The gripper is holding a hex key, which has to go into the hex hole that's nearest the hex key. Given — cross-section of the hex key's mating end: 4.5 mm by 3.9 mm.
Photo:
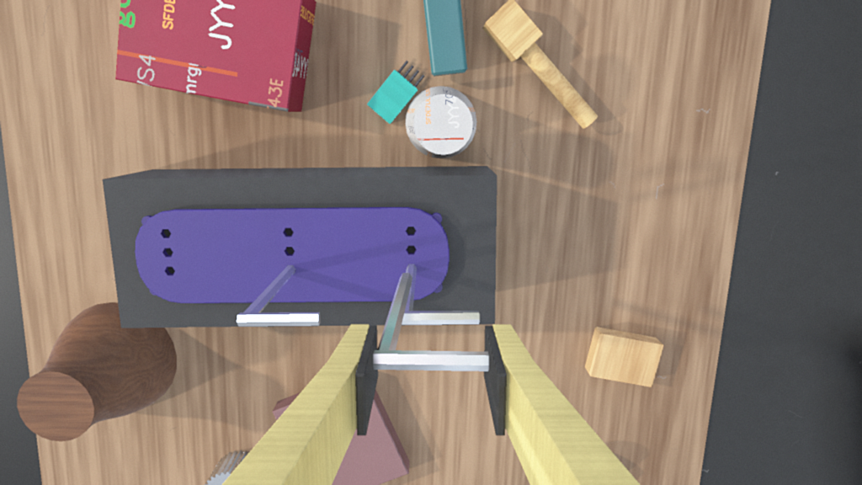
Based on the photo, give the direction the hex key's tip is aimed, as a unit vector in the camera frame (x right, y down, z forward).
[0.04, -0.22, 0.98]

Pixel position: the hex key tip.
(406, 277)

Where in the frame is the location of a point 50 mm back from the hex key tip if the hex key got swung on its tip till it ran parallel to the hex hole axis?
(398, 327)

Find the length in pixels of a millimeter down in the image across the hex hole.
2.2

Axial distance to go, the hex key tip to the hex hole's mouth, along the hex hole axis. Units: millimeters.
Hard to tell when looking along the axis: probably 30 to 57 mm. A look from the side would settle it.

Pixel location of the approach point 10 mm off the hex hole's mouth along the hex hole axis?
(410, 255)

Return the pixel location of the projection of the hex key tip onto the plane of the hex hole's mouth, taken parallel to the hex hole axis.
(411, 245)

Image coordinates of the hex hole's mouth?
(411, 250)

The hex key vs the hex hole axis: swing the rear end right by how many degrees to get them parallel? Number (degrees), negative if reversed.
+2

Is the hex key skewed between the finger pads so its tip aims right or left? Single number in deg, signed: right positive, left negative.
+2

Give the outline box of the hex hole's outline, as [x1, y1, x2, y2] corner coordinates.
[406, 245, 416, 254]

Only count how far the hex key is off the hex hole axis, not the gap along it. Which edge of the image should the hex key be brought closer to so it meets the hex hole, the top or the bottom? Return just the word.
bottom

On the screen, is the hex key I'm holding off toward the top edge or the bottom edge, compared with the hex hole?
top
